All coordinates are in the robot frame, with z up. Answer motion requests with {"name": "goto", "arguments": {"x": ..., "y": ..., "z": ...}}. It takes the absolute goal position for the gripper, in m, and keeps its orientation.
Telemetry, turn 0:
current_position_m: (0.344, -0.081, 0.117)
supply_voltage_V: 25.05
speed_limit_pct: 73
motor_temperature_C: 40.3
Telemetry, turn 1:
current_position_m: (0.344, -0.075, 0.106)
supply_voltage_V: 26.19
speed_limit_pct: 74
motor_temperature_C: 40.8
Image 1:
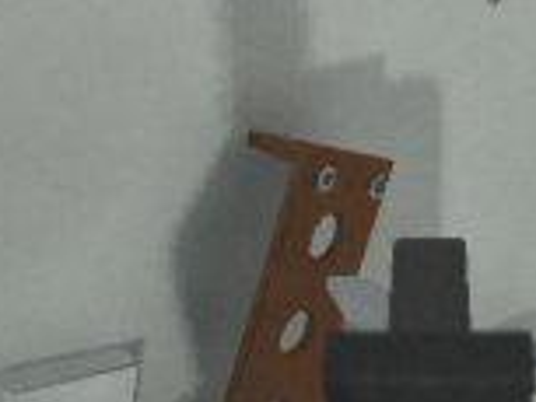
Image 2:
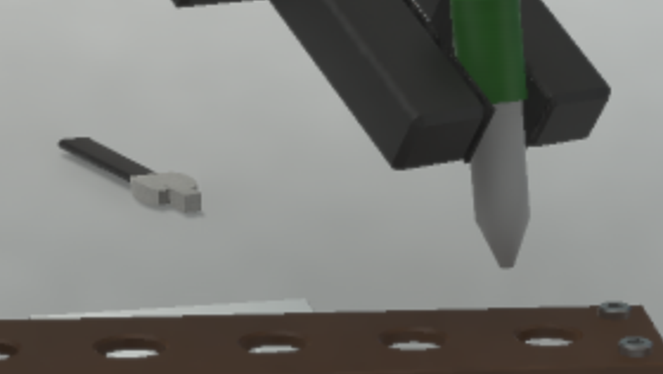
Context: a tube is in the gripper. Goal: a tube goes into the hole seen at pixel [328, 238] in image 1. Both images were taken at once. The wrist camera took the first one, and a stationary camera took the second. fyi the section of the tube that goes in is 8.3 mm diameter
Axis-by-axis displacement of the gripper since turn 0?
(0.000, 0.006, -0.011)
